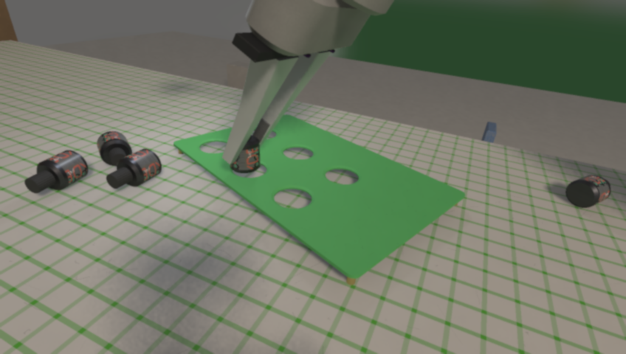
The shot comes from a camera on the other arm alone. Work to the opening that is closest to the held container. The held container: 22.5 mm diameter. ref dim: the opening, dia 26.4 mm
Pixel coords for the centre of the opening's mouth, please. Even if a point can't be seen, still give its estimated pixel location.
[249, 168]

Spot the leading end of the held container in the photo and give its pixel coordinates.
[245, 168]

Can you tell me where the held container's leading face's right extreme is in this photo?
[257, 167]

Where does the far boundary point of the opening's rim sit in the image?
[249, 160]

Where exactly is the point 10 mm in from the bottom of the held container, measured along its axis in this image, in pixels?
[244, 156]

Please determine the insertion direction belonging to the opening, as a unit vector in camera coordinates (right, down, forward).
[-0.07, 0.87, 0.49]

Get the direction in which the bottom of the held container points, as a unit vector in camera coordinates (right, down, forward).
[-0.03, 0.91, 0.42]

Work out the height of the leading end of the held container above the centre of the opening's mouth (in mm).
3.9

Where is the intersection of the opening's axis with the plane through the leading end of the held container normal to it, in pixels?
[249, 163]

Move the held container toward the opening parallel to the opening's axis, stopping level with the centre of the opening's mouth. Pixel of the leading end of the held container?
[245, 172]

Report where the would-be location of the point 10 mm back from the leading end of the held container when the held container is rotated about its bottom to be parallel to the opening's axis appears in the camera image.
[245, 156]

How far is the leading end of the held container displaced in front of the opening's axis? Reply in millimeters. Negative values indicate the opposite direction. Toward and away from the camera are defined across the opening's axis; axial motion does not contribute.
7.4

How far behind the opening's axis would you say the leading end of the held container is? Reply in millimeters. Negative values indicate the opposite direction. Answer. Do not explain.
-7.4

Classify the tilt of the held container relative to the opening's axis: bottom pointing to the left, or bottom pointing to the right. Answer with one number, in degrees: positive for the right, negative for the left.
2

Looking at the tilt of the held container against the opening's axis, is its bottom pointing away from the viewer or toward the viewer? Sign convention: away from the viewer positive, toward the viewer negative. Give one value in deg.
-5

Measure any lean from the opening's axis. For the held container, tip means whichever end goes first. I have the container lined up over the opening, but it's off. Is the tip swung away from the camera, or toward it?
Toward the camera.

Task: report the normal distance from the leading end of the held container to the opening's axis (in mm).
8.1
